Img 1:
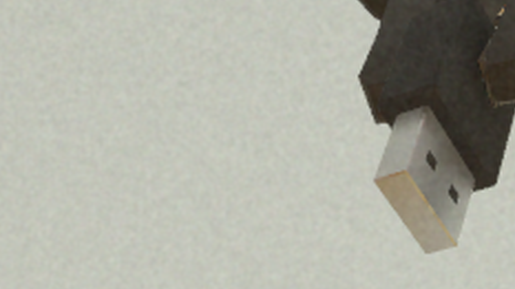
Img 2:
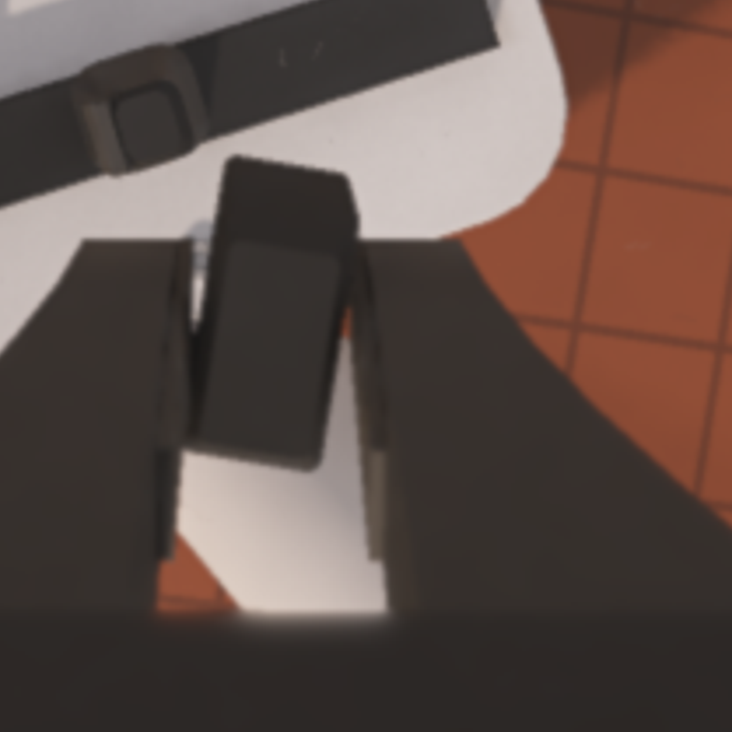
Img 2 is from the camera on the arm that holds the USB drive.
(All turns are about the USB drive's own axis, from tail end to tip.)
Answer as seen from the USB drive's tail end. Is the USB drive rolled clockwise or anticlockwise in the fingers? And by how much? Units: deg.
9° clockwise
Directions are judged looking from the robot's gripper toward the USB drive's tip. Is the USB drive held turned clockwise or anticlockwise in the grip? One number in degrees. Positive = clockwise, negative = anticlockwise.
9
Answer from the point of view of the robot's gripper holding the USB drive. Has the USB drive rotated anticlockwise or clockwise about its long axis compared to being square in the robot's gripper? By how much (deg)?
9° clockwise
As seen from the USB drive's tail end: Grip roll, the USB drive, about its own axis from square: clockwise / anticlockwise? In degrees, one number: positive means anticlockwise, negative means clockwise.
-9
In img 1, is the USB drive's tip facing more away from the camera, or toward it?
Toward
